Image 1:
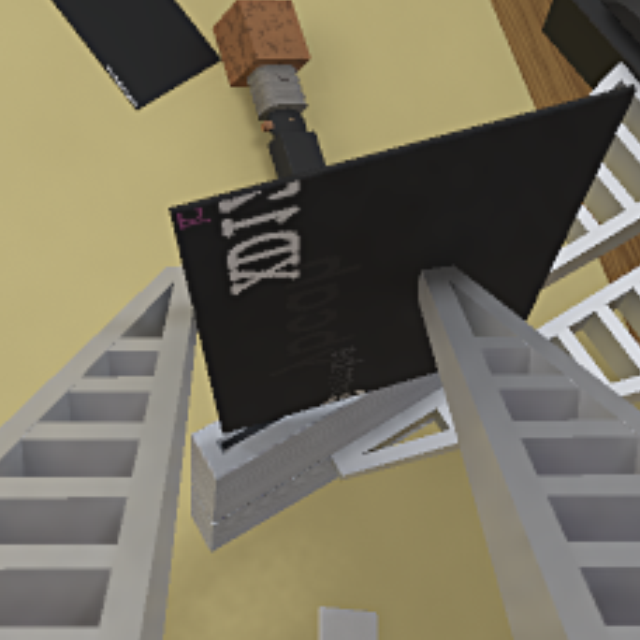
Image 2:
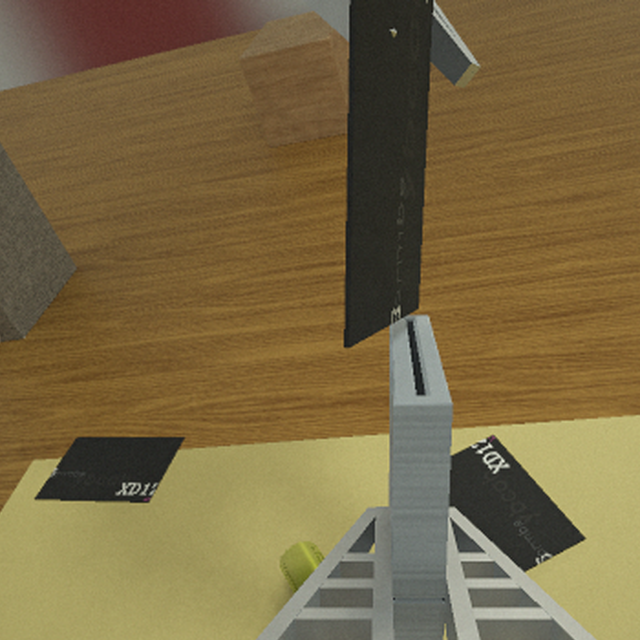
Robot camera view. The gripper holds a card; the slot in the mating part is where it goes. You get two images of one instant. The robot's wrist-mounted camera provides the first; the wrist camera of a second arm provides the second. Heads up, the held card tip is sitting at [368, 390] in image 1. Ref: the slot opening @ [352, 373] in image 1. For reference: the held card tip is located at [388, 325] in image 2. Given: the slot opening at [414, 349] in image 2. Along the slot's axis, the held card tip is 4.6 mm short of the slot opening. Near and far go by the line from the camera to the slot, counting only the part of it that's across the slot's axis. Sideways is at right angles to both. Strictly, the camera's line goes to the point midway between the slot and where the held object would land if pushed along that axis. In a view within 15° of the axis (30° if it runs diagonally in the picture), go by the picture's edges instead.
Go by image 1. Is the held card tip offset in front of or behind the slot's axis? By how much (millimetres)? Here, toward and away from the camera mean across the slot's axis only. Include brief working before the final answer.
Image 1: tip at [368, 390], slot at [352, 373]
Image 2: tip at [388, 325], slot at [414, 349]
Let g be the gap along the axis, d the offset away from image 1's camera, and s the offset to the right in image 1
s ≈ 3.8 mm
In image 1 it looks -1.7 mm out along the axis: 0.35 g + 0.93 d - 0.02 s = -1.7
In image 2 it looks 4.5 mm out along the axis: 0.97 g - 0.2 d - 0.16 s = 4.5
Solving: g = 4.6 mm, d = -3.5 mm
Answer: In front, 3.5 mm
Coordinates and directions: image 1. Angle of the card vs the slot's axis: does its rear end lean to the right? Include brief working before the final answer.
Tip at [368, 390]
50 mm back along its center line: [386, 277]
If it were straight, that would be at [418, 273]
The difference has a component of 27.6 px to the left
At about 7.32 px/mm, that's 27.6 / 7.32 = 3.8 mm
Its rear end leans asin(3.8 / 50) = 4° that way, so its tip points to the right
Answer: No
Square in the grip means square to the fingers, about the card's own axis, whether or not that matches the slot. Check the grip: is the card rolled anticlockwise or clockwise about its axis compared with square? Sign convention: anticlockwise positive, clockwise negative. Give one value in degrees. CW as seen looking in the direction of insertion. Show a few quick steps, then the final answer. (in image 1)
Across its tip, its midline runs from [229, 430] to [504, 350]
Square in the fingers, that would run from [224, 391] to [513, 388]
So it's rolled about 16° anticlockwise
Answer: 16
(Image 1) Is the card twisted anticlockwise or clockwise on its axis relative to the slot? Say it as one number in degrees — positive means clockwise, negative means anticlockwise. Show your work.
Across its tip, its midline runs from [229, 430] to [504, 350]
Matched to the slot, that would run from [243, 464] to [486, 320]
So it's rolled about 14° clockwise
Answer: 14
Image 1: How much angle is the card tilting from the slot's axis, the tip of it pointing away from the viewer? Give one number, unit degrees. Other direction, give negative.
3
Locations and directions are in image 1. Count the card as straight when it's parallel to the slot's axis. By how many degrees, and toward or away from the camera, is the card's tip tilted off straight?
3 degrees, away from the camera.
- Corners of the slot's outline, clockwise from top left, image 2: [406, 319], [413, 319], [426, 393], [416, 393]
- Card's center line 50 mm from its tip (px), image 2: [398, 31]
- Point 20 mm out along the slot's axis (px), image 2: [416, 242]
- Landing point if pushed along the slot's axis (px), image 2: [388, 348]
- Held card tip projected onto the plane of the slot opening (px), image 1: [365, 398]
